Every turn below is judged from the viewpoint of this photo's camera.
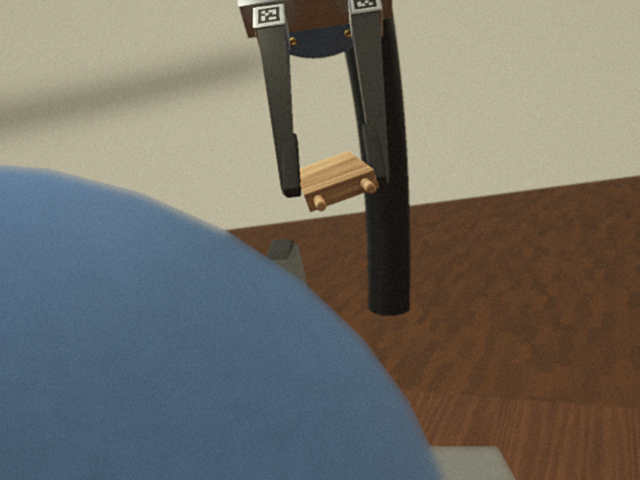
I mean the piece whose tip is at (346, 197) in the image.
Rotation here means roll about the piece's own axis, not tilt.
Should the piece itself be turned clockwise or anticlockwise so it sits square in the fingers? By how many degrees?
11° clockwise
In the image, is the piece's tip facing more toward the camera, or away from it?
Toward
